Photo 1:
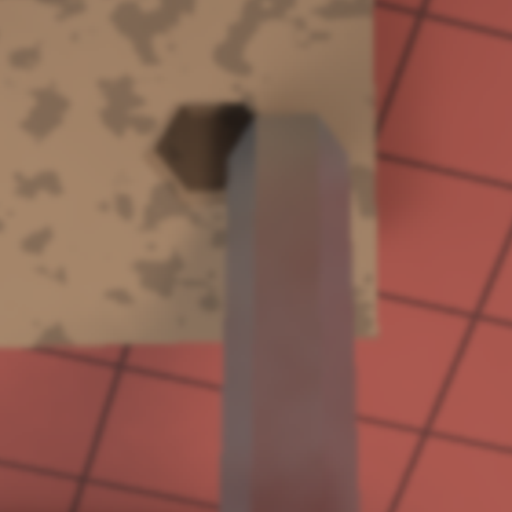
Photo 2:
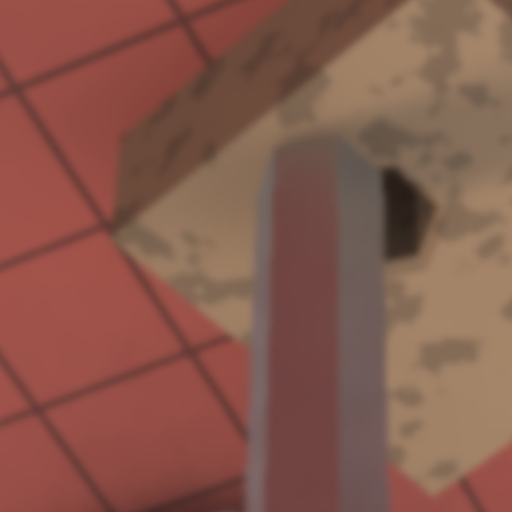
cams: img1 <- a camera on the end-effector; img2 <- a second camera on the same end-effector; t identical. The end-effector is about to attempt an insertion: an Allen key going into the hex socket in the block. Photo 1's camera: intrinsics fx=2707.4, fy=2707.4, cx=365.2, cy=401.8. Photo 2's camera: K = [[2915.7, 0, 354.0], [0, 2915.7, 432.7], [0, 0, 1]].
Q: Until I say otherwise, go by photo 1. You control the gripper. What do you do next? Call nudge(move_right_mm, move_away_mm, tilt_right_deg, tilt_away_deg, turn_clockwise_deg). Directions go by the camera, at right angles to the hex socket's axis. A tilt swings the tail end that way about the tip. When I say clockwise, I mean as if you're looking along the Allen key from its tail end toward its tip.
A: nudge(-5.0, 0.3, 0, 0, 0)
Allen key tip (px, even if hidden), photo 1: x=288, y=153
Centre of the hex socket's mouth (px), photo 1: x=215, y=154
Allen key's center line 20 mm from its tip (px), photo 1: x=289, y=343
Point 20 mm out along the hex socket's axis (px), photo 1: x=209, y=344
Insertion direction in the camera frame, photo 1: [-0.02, -0.66, 0.75]
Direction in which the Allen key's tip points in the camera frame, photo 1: [-0.02, -0.66, 0.75]
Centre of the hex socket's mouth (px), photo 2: x=373, y=224
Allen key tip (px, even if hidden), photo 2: x=319, y=180
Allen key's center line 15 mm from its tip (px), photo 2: x=318, y=330
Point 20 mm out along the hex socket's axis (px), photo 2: x=376, y=429
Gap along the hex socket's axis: 0.1 mm
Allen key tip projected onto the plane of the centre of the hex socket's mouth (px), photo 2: x=319, y=179
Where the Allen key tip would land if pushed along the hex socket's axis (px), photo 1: x=288, y=151

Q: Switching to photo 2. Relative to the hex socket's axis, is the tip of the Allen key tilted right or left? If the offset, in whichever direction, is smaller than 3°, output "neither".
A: neither

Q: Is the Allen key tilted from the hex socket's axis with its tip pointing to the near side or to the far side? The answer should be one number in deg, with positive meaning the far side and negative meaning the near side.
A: 0
